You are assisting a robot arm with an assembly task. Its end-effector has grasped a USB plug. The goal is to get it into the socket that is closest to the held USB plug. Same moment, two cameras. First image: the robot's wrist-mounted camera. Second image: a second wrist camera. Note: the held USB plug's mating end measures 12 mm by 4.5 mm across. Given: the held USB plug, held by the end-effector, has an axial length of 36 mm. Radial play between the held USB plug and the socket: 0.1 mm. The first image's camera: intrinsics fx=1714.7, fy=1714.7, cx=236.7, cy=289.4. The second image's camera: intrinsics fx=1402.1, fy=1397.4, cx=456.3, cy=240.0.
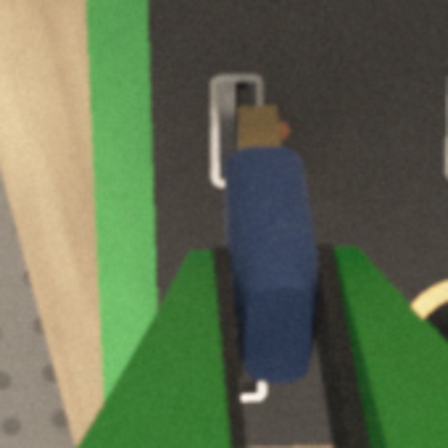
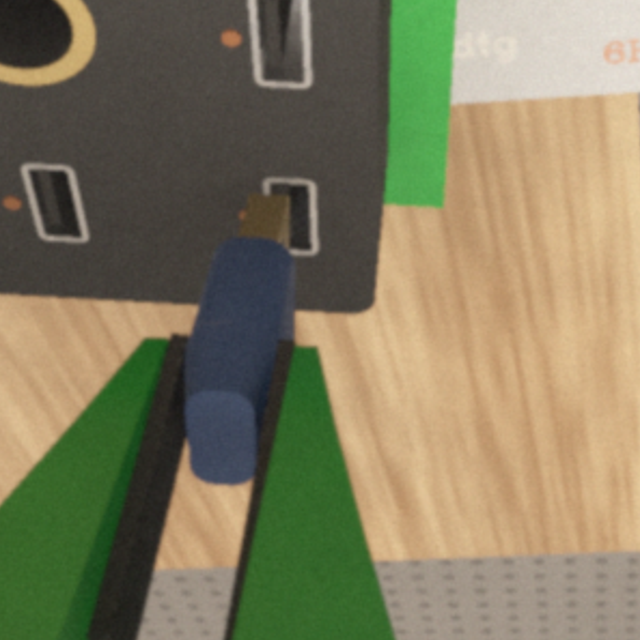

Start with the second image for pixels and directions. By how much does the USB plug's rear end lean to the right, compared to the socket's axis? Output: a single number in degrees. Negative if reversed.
-2
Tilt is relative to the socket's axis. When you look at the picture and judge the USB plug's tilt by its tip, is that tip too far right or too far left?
The tip is too far right.
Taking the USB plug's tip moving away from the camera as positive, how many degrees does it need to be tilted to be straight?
-15°
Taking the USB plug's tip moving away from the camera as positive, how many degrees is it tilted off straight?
15°
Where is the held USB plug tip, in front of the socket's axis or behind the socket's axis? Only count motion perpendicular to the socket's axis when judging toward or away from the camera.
In front
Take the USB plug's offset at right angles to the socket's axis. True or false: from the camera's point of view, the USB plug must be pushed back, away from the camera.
True
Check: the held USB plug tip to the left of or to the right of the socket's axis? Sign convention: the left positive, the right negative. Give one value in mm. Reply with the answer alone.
2
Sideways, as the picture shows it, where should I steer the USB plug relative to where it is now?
Further right
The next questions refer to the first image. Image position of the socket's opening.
(237, 131)
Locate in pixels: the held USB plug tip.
(256, 149)
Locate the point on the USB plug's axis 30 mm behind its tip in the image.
(274, 302)
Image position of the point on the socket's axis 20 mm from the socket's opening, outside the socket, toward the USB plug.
(246, 180)
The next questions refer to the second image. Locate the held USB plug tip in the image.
(269, 236)
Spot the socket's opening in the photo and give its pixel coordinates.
(291, 217)
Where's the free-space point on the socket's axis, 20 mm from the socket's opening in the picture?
(271, 351)
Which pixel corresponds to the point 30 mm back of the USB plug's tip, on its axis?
(230, 401)
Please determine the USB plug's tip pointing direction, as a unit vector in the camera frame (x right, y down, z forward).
[0.02, -0.55, 0.83]
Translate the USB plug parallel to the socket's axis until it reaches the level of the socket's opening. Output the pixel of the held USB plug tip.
(274, 210)
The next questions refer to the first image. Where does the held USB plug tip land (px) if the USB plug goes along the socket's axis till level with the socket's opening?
(254, 140)
